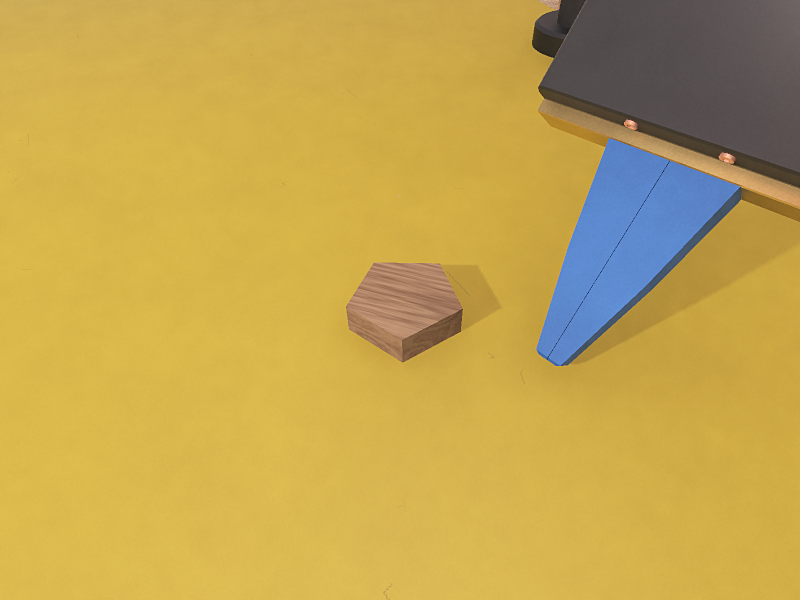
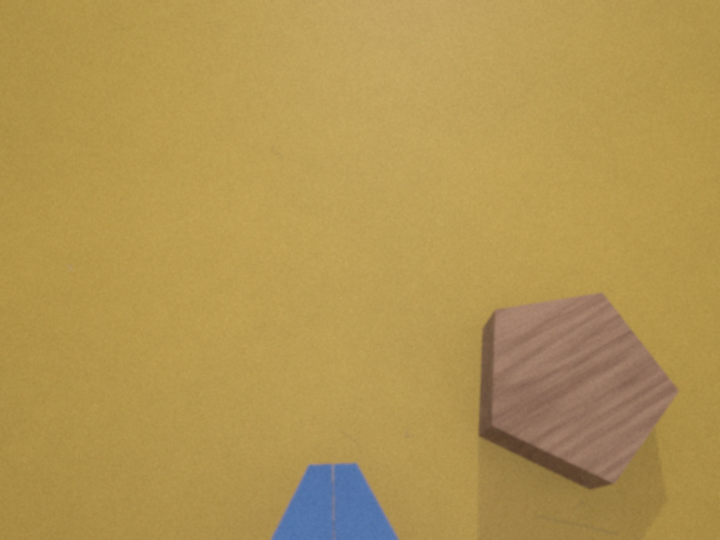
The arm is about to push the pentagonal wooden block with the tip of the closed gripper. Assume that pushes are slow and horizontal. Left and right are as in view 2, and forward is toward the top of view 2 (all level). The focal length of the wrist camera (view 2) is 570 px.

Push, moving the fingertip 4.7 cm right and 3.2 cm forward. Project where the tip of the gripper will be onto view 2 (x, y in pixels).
(505, 355)

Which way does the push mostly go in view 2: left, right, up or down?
right

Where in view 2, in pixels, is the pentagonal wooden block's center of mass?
(565, 383)

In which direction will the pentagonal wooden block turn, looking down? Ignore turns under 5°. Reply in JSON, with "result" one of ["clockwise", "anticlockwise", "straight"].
{"result": "clockwise"}
